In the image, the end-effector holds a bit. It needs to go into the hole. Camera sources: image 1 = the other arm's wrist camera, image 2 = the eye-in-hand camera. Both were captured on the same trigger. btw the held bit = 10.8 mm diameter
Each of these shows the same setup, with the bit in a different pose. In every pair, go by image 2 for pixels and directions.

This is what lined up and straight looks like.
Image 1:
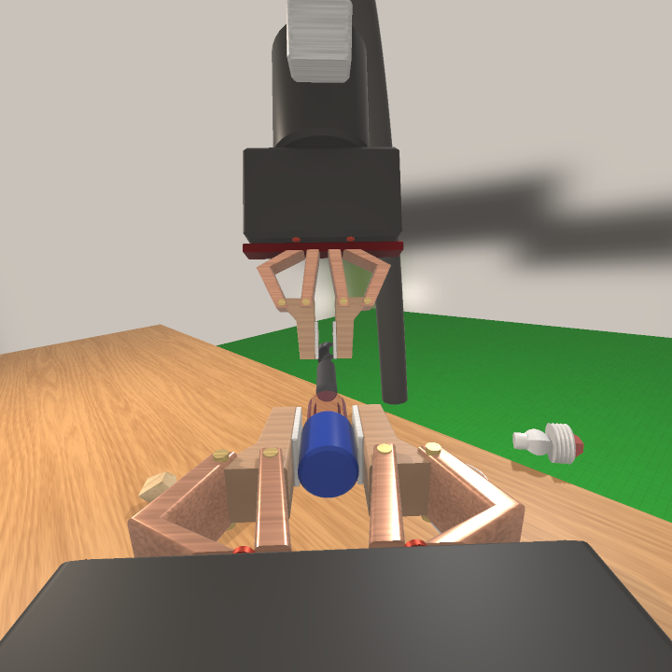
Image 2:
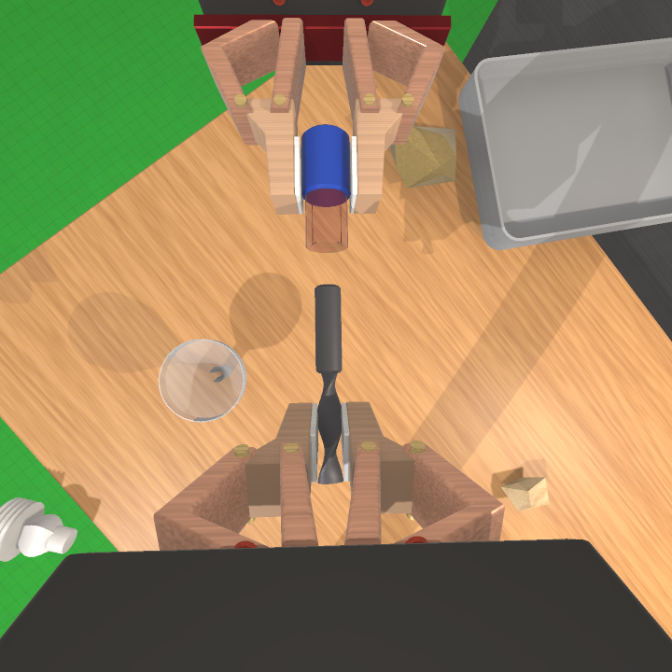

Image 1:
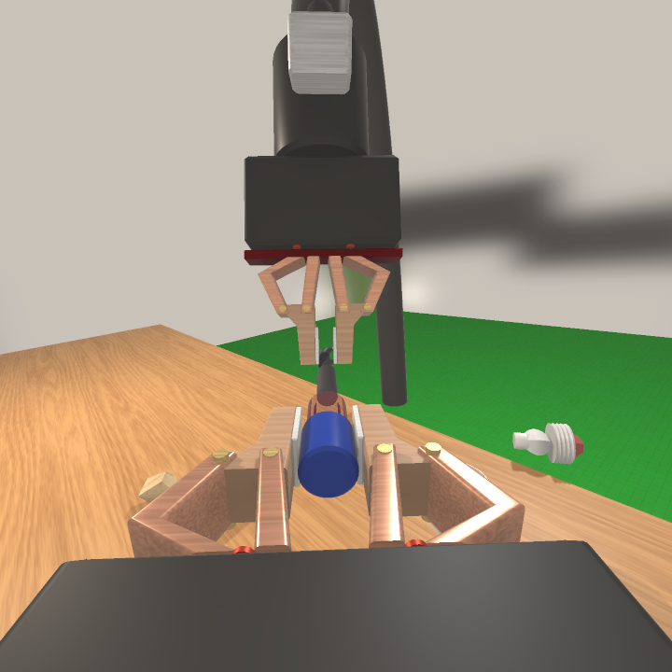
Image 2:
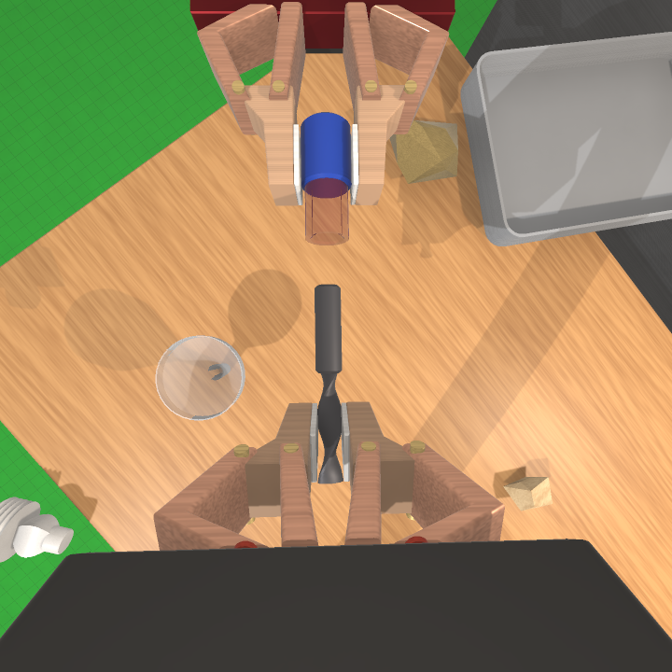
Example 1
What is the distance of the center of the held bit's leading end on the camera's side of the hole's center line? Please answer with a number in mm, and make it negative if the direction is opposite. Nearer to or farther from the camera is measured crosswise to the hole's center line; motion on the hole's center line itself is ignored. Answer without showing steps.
-3.5
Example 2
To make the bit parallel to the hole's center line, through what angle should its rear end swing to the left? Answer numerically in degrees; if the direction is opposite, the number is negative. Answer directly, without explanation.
0
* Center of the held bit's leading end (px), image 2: [327, 285]

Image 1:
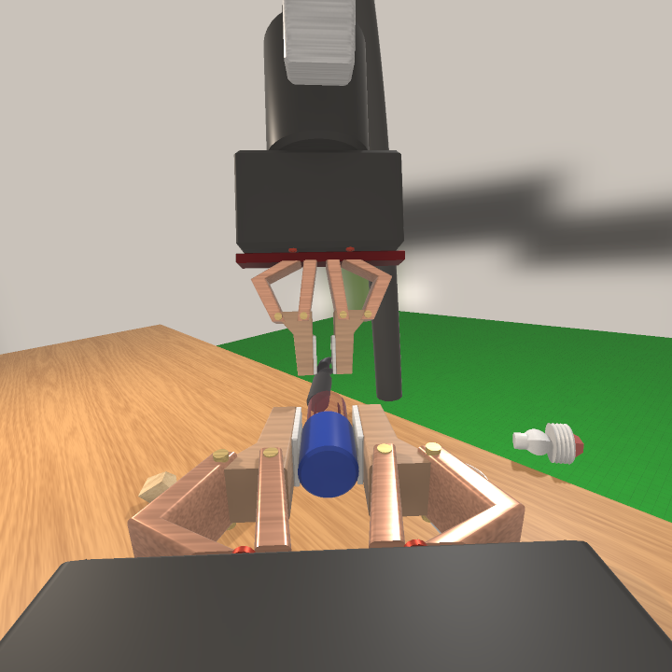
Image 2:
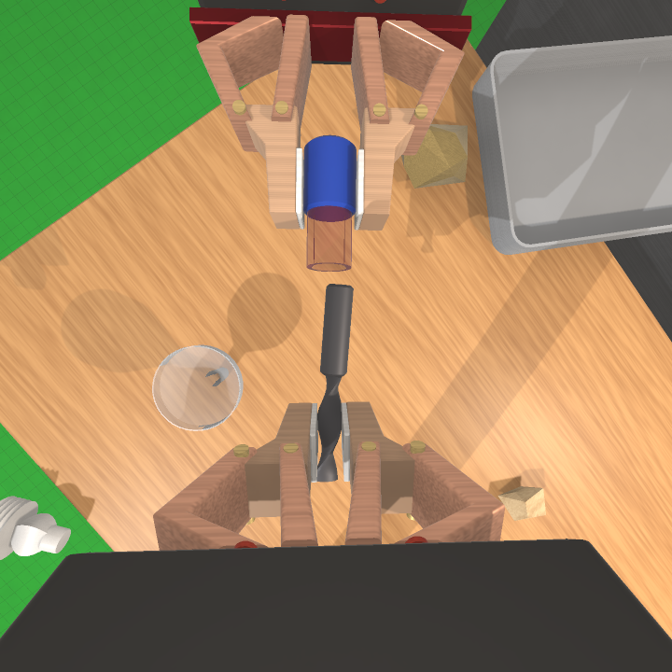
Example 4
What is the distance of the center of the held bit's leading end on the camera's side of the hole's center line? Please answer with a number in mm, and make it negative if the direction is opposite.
-0.4
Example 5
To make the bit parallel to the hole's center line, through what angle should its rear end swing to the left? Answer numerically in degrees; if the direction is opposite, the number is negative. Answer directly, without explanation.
-4
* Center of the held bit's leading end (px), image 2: [340, 284]

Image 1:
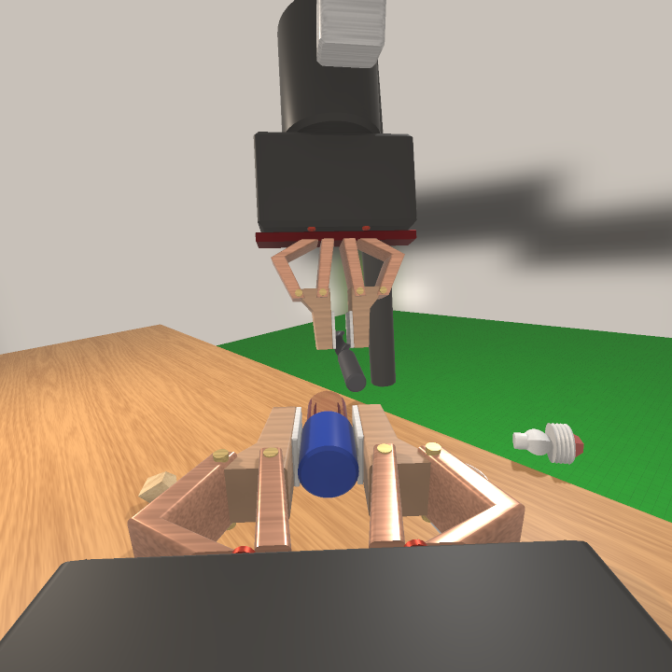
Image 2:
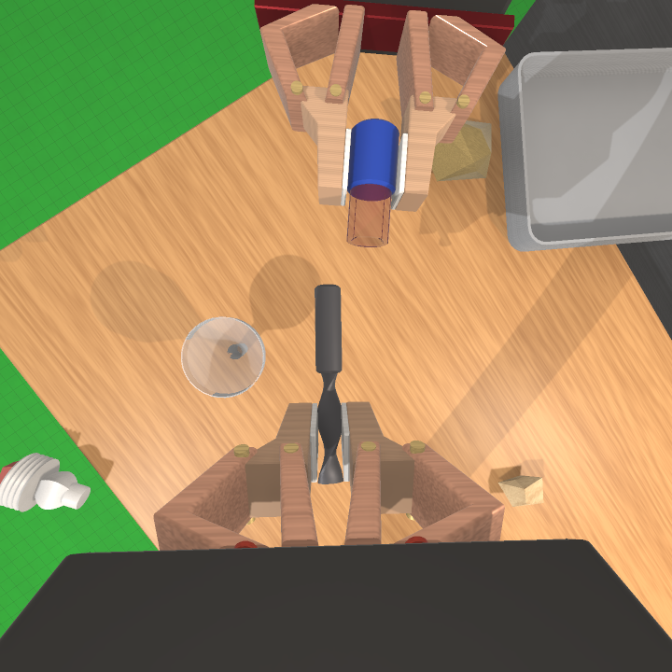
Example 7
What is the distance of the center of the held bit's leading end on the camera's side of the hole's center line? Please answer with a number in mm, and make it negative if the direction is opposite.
3.5
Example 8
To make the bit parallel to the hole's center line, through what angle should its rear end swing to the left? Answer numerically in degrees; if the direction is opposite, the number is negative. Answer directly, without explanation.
5
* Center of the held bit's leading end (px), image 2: [327, 286]

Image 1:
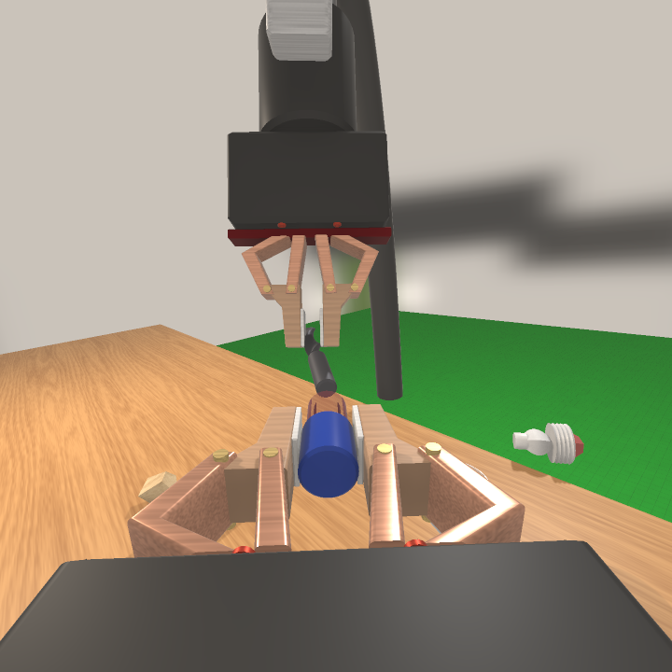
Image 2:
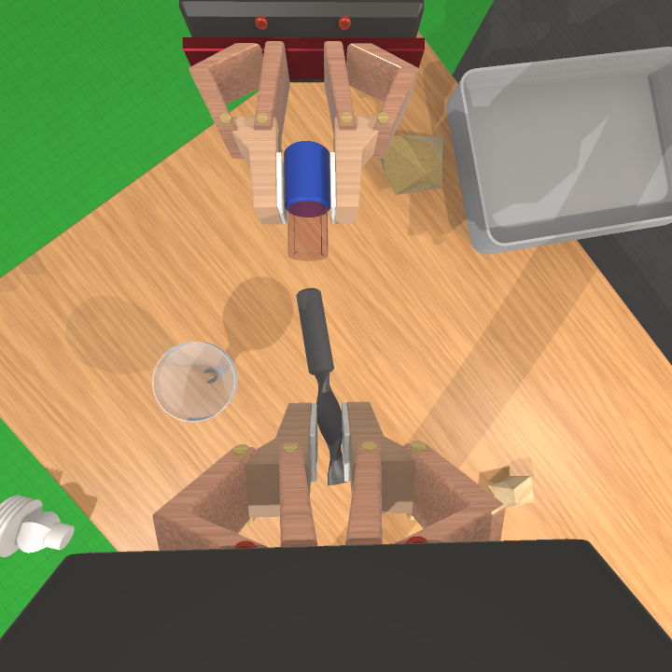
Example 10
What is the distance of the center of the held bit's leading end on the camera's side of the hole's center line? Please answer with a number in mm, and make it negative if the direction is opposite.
2.1
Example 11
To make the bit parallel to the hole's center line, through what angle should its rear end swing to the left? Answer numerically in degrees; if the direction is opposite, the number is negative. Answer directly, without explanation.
9
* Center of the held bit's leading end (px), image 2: [308, 291]
